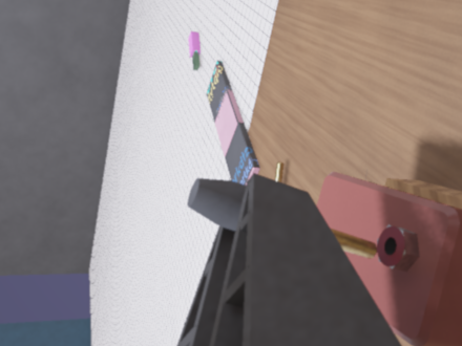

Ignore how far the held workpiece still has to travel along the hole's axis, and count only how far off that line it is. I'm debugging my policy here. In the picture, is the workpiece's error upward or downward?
Downward
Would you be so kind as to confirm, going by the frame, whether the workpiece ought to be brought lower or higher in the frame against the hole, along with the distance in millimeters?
Higher, 2.0 mm
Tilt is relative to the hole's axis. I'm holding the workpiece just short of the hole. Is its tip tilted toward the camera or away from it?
Toward the camera.
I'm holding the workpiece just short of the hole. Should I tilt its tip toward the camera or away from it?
Away from the camera.
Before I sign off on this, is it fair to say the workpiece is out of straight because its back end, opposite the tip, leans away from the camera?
Yes
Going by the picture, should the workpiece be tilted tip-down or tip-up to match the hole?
tip-up
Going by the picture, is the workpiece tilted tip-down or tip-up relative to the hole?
tip-down
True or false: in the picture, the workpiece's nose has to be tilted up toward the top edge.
True
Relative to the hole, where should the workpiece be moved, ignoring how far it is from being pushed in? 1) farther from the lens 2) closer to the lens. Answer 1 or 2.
2
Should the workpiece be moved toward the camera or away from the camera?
toward the camera
